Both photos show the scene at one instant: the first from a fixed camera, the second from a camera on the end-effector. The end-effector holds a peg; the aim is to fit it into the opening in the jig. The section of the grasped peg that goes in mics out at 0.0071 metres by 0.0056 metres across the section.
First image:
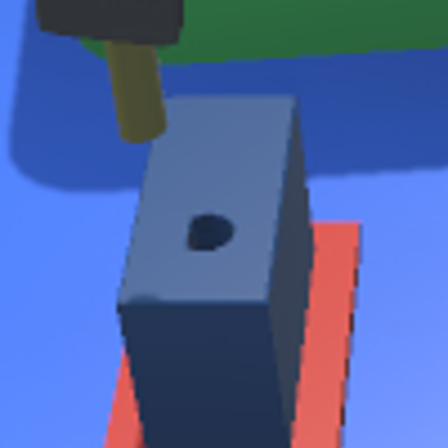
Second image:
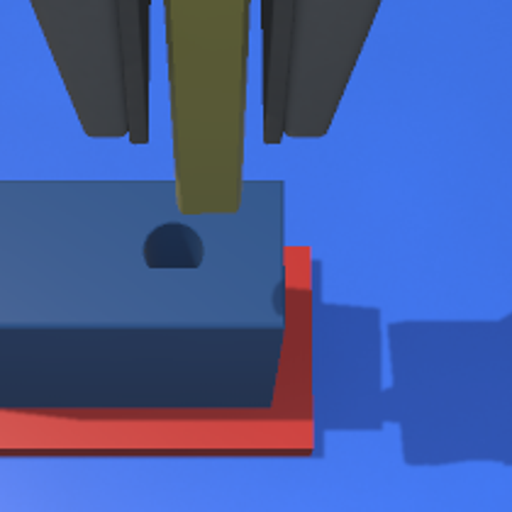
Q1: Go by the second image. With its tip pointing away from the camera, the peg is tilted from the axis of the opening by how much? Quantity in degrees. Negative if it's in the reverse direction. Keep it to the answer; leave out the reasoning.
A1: -0.8
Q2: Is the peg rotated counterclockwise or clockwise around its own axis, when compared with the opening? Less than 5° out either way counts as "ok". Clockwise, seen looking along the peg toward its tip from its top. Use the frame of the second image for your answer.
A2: ok
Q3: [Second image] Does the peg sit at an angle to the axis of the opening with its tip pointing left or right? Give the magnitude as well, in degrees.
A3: 0.4° right
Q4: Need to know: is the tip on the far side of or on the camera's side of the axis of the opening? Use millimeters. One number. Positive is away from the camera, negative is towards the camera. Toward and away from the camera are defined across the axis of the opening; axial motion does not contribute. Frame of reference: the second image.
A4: -5.4
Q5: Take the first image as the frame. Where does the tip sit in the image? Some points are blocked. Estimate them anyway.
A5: (139, 126)
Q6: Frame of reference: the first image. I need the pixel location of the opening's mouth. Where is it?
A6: (205, 232)
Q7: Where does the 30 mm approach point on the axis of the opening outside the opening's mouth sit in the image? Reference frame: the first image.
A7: (177, 54)
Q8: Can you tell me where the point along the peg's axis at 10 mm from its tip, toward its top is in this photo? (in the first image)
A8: (129, 63)
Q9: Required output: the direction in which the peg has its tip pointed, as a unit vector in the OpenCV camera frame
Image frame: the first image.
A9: [-0.04, 0.74, 0.67]
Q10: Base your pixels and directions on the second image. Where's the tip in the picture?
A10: (208, 196)
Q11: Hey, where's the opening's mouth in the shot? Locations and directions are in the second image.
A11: (173, 250)
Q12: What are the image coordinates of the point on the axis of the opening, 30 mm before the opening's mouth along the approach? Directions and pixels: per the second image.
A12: (164, 102)
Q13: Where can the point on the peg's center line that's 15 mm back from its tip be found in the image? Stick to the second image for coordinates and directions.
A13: (208, 106)
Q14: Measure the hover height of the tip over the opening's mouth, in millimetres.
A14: 21.9
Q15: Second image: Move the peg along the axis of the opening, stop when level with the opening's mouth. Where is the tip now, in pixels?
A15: (208, 289)
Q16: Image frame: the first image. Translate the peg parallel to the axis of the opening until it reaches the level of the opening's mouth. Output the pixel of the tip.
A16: (162, 254)
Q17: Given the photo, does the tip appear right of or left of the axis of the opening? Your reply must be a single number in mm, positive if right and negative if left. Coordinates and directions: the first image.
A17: -6.2
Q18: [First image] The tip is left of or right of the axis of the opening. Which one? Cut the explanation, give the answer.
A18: left
